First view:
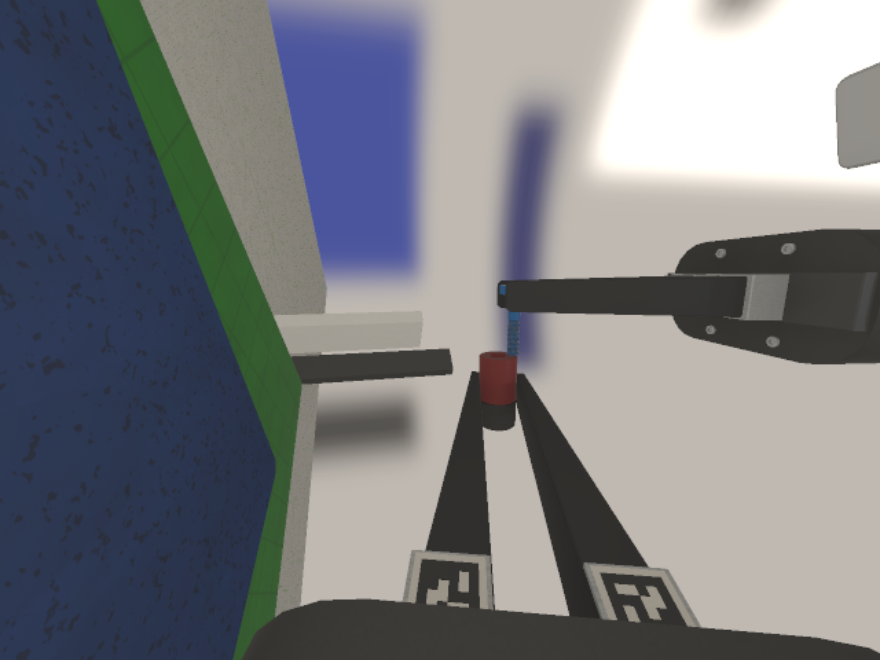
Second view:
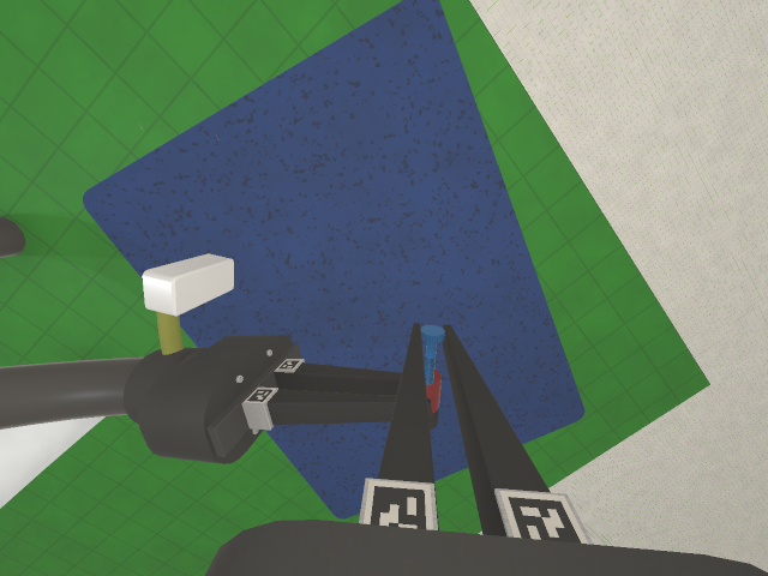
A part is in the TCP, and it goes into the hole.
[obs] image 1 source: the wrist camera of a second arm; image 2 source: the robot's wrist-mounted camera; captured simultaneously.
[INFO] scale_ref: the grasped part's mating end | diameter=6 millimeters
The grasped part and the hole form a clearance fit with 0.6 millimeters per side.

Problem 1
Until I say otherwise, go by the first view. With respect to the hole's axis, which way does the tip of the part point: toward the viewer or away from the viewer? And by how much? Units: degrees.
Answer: 0°
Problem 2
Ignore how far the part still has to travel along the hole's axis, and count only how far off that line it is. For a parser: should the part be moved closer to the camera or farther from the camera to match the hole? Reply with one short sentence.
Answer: It should be moved closer to the camera.
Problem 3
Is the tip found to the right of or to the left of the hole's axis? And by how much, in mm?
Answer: 7.0 mm right
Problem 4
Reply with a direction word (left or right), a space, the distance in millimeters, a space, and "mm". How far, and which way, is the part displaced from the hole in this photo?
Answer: right 7.0 mm
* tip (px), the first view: [512, 354]
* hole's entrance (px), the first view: [498, 355]
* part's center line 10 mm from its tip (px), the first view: [513, 334]
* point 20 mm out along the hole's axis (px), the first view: [499, 315]
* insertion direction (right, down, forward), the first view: [0.00, 0.99, 0.17]
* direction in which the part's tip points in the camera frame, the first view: [0.00, 0.99, 0.17]
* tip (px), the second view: [428, 381]
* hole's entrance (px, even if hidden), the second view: [426, 374]
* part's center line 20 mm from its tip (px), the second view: [430, 352]
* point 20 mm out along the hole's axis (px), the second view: [428, 346]
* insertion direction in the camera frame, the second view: [-0.02, 0.95, 0.31]
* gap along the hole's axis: 0.2 mm
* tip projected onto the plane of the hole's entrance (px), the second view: [428, 382]
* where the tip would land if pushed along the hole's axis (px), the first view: [512, 354]
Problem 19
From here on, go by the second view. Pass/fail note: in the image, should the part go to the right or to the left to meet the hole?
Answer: To the left
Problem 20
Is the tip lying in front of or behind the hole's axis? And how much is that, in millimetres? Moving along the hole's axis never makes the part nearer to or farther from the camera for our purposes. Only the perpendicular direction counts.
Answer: 7.4 mm in front
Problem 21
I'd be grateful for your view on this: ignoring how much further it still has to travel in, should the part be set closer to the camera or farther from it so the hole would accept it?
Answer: farther
